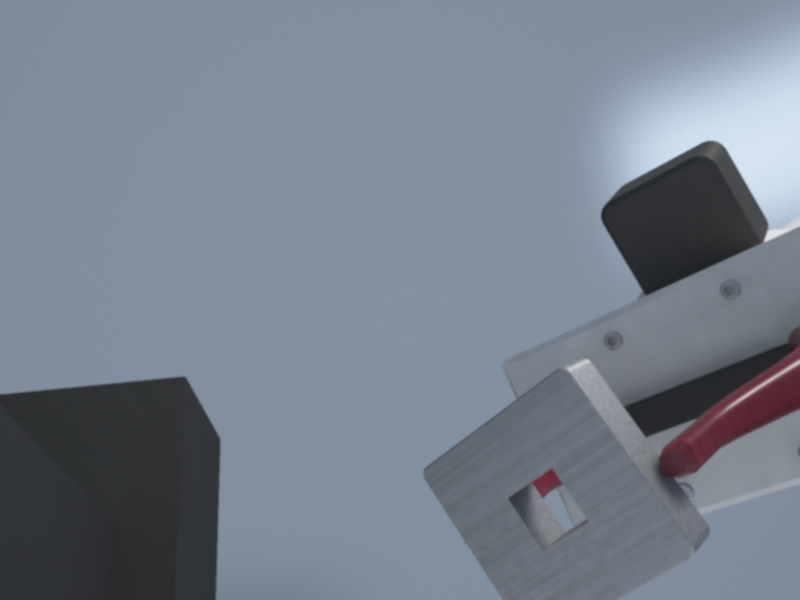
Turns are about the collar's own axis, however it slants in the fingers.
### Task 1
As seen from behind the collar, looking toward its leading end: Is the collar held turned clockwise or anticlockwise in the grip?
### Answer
clockwise
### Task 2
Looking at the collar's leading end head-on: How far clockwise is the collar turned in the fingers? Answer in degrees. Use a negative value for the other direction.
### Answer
-12
